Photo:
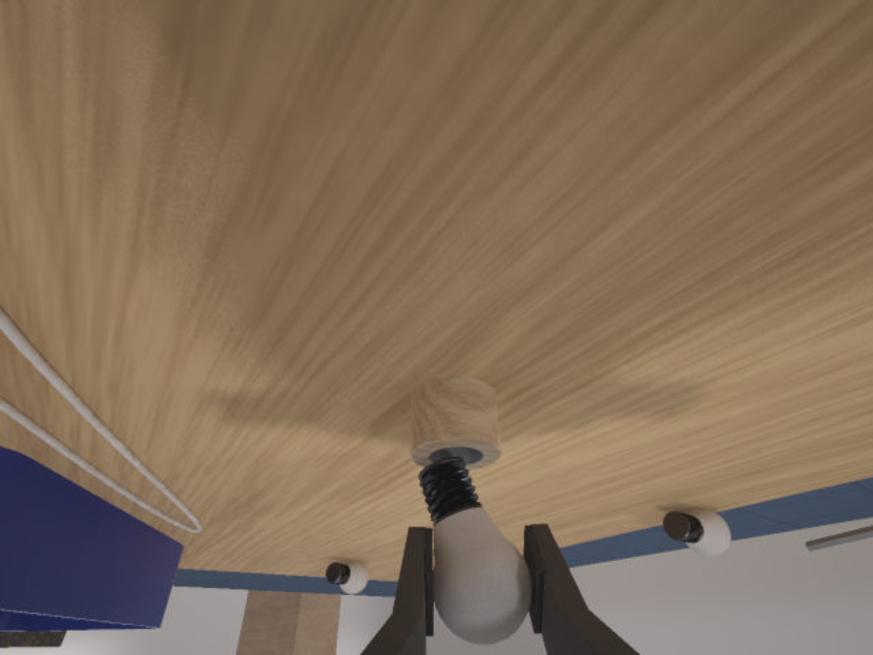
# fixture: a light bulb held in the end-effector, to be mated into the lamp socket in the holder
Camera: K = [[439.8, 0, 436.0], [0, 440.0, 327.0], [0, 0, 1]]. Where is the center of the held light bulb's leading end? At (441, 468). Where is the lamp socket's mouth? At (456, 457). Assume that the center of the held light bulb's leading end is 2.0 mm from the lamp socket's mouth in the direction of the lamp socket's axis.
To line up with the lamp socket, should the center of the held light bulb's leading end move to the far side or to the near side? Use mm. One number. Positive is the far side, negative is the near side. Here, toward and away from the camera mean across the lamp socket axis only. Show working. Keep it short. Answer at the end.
Leading end at (441, 468), lamp socket at (456, 457)
Gap along the axis ≈ 2.0 mm
Pushed straight in, it lands at (440, 460)
Its miss has a component of 3.3 px to the far side
Scale that way ≈ 1.29 px/mm
Offset = 3.3 / 1.29 = 2.6 mm
=> -2.6

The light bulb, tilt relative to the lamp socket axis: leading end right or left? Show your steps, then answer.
Leading end at (441, 468)
30 mm back along its center line: (483, 589)
If it were straight, that would be at (444, 597)
The difference has a component of 38.7 px right
At about 4.34 px/mm, that's 38.7 / 4.34 = 8.9 mm
Its rear end leans asin(8.9 / 30) = 17° that way, so its leading end points left
=> Left
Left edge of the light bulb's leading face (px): (417, 476)
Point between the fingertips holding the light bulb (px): (477, 555)
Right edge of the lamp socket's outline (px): (483, 456)
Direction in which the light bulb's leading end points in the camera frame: [-0.32, -0.74, 0.59]
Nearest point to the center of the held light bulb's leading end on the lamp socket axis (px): (456, 464)
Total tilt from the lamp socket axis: 17°
